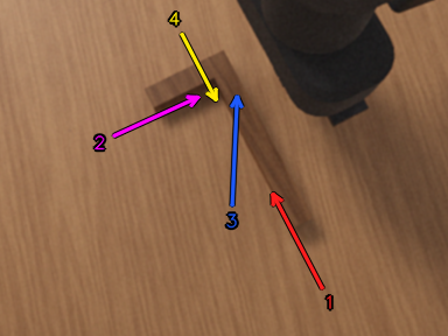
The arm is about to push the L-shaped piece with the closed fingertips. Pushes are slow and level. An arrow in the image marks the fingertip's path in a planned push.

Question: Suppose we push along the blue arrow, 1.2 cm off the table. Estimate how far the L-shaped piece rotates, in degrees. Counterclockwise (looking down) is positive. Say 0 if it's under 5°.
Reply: 0
